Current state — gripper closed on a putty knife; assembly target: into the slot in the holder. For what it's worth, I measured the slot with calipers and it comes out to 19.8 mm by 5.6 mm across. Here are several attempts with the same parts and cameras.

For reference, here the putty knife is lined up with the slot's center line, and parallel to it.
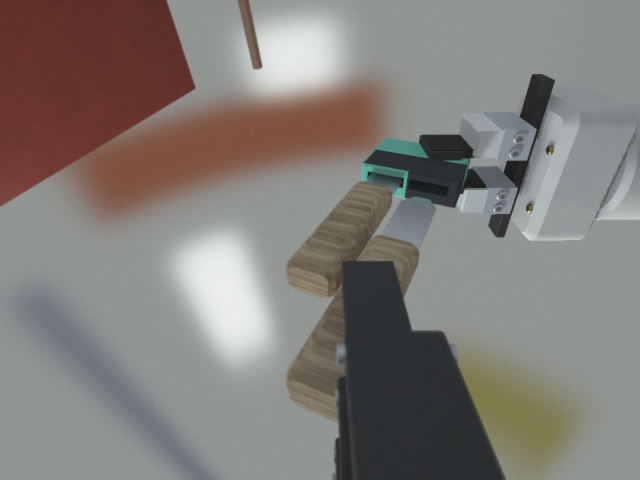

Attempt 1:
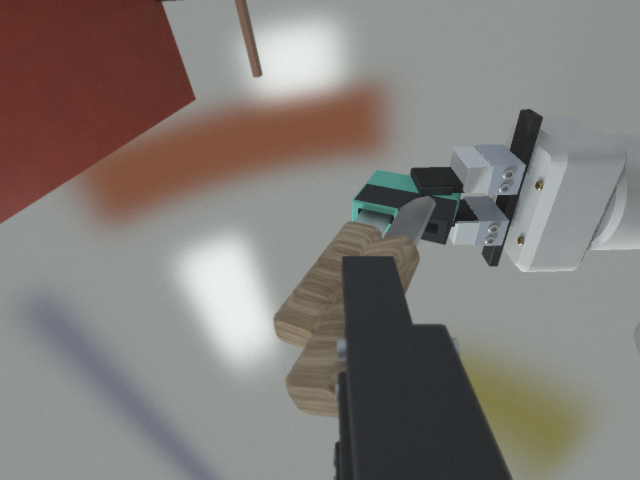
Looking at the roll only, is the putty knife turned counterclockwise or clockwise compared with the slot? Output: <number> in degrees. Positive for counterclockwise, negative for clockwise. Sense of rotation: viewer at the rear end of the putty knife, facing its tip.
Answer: +26.7

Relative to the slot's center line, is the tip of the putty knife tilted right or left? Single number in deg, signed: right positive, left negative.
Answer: -0.1

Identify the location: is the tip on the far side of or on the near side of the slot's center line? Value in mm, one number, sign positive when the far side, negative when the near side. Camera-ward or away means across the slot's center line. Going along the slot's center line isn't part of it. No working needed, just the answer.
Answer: -16
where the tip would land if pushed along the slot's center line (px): [422, 196]
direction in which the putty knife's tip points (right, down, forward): [0.42, -0.52, 0.74]

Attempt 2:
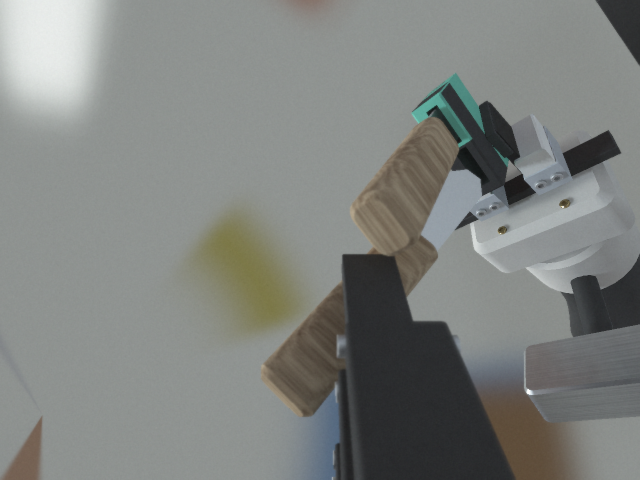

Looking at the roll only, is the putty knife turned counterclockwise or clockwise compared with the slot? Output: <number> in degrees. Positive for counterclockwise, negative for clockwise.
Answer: +23.4

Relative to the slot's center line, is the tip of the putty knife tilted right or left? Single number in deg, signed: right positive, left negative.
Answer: +14.4

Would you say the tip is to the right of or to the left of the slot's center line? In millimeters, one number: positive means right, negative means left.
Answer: +1

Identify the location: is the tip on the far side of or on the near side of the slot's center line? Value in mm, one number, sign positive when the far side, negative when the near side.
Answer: -2
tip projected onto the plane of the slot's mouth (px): [476, 164]
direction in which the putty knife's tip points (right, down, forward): [0.64, -0.61, 0.47]

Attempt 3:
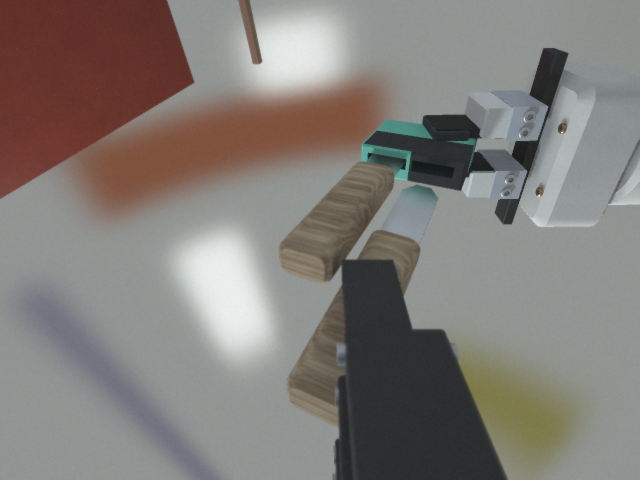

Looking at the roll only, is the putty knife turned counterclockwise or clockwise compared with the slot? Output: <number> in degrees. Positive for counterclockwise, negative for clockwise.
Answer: -3.6

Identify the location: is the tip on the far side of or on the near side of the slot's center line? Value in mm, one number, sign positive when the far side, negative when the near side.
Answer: +7
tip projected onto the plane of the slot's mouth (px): [427, 181]
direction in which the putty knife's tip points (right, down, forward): [0.42, -0.58, 0.70]

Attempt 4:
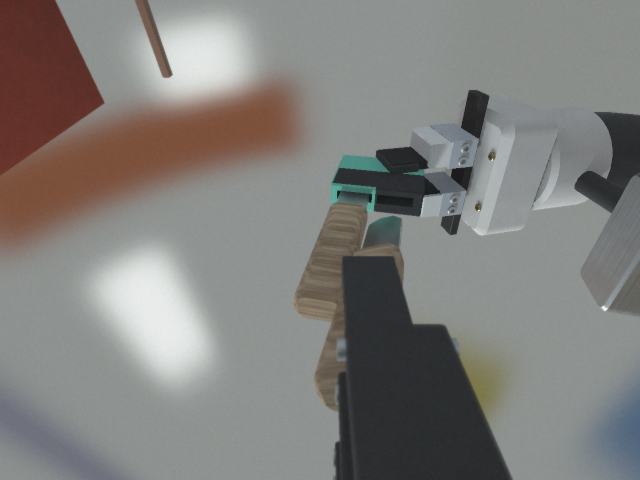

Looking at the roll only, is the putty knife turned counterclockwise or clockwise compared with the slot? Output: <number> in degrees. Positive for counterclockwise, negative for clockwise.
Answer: +20.2

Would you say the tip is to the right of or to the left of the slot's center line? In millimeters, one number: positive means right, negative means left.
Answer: -3

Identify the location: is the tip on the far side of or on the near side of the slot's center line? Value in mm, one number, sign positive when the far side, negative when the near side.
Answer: 0
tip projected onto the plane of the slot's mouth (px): [389, 200]
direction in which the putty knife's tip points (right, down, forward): [0.22, -0.41, 0.88]

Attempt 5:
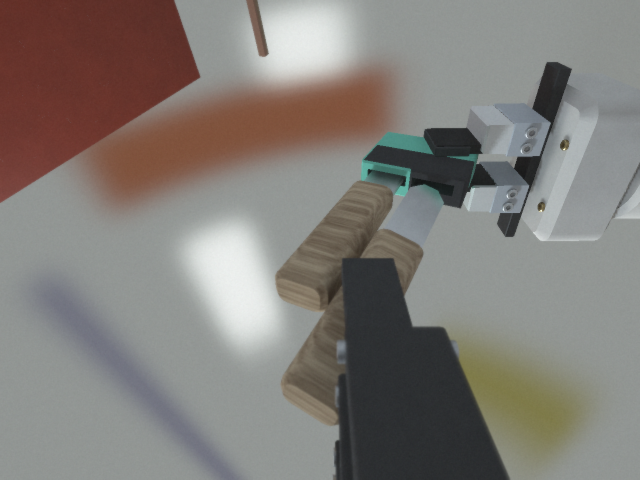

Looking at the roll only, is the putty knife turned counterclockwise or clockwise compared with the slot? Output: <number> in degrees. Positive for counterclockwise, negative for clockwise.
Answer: -14.9

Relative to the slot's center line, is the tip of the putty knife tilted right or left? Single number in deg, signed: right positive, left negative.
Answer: +0.6

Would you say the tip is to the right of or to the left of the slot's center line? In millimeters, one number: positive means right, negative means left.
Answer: 0

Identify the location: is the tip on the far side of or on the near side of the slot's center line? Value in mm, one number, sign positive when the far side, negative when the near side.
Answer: 0
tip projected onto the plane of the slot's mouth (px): [431, 186]
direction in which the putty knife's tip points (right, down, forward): [0.46, -0.57, 0.68]

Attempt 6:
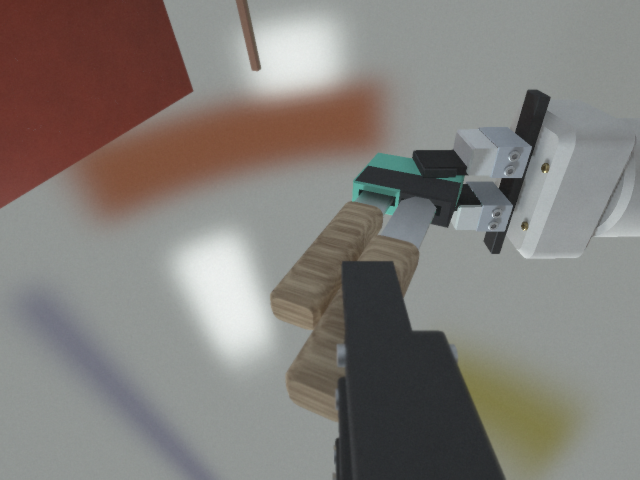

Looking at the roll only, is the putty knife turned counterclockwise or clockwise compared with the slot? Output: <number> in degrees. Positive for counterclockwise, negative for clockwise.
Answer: 0.0

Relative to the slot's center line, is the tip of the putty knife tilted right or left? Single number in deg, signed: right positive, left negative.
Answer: 0.0

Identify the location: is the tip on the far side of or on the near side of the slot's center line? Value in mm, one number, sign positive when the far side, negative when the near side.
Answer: -5
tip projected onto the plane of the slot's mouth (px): [422, 197]
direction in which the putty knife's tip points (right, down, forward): [0.42, -0.52, 0.74]

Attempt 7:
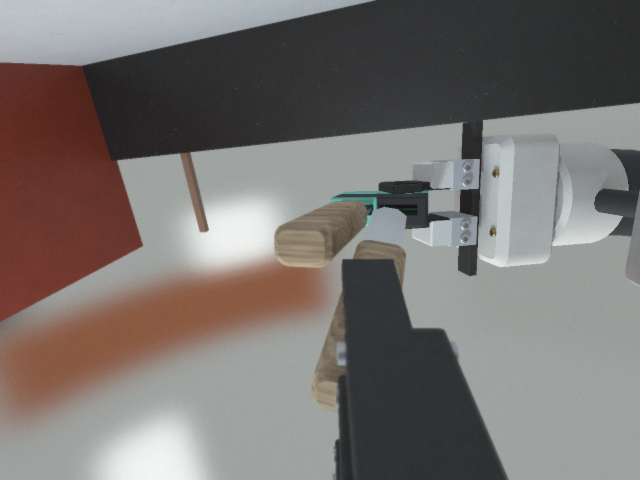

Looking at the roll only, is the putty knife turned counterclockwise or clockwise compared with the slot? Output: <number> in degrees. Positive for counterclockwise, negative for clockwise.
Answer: -10.4

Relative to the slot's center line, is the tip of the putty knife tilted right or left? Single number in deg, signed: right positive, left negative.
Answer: -1.3

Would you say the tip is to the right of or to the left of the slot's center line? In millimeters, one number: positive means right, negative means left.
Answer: -3

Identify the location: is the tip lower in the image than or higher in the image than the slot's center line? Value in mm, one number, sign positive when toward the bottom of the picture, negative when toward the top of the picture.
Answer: -1
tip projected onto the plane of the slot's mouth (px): [392, 207]
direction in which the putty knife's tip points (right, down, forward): [0.24, -0.47, 0.85]
